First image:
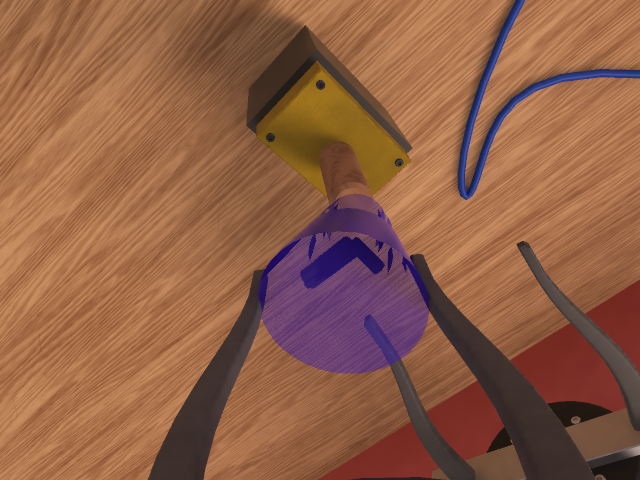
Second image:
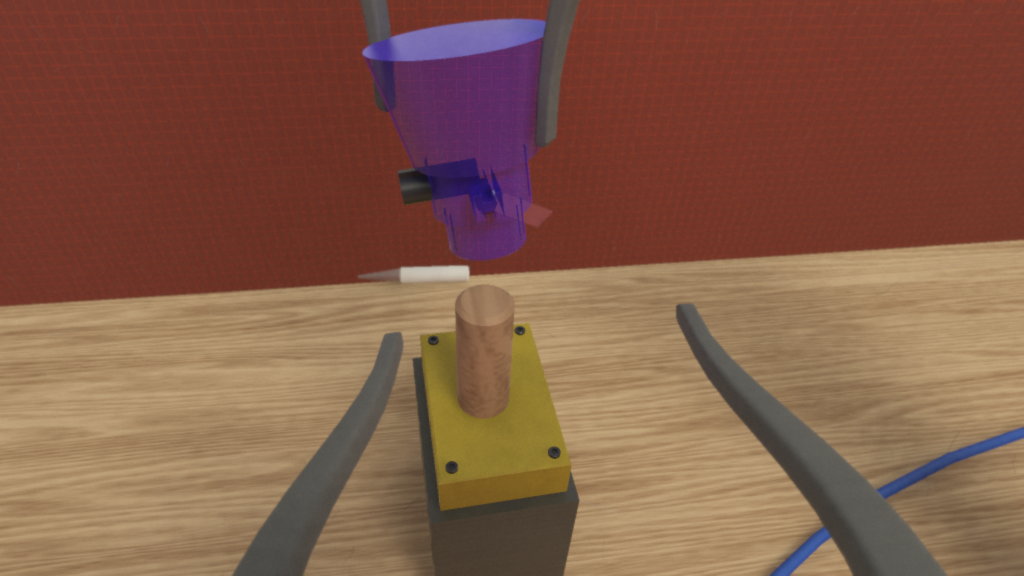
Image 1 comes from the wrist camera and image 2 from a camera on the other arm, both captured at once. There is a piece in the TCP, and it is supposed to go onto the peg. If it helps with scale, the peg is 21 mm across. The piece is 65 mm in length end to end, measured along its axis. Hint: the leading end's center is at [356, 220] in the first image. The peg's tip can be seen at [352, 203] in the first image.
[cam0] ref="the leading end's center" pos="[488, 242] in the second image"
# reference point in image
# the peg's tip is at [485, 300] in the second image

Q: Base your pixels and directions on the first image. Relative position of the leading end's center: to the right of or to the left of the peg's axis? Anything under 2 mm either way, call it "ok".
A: ok
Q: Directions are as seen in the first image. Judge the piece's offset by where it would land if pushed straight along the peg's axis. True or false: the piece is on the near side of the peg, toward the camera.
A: True
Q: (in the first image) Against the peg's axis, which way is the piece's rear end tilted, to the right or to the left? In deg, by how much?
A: Left, 12°
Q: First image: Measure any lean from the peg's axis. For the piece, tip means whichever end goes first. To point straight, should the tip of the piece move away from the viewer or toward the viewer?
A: toward
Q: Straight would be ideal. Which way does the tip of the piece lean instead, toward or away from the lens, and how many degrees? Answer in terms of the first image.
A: Away from the lens, 9°
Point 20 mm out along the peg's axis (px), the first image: [359, 225]
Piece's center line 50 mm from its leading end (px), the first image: [345, 283]
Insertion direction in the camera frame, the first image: [-0.10, -0.54, 0.84]
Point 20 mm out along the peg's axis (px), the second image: [485, 256]
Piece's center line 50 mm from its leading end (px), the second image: [465, 90]
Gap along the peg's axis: 22.4 mm
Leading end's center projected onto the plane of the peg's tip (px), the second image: [487, 292]
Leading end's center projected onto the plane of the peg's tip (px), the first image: [348, 196]
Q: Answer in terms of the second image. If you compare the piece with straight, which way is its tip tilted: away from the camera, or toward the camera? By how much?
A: Toward the camera, 12 degrees
